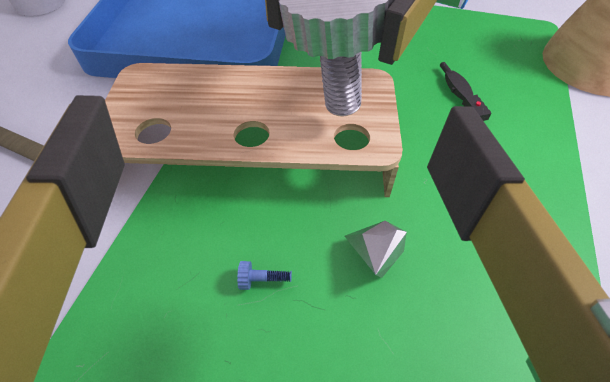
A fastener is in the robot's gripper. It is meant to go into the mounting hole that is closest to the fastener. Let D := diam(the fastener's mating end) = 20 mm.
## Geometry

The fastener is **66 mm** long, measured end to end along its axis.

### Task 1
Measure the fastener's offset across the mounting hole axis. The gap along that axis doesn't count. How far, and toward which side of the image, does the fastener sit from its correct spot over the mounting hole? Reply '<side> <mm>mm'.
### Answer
left 7mm
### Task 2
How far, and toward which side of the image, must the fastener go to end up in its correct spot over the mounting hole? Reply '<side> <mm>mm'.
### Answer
right 7mm
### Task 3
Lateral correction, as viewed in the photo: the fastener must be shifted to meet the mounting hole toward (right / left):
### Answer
Right
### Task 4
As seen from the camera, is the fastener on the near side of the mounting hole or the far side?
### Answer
far
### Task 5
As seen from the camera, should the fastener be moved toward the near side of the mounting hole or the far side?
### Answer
near
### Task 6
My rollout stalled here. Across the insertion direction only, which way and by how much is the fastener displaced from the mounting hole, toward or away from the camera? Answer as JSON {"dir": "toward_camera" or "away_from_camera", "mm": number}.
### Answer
{"dir": "away_from_camera", "mm": 6}
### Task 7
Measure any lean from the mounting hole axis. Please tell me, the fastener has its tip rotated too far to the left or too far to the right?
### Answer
Too far to the right.
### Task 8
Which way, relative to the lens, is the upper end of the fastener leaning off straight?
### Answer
Toward the lens
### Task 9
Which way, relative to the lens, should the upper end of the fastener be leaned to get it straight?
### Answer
Away from the lens
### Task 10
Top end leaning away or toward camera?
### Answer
toward
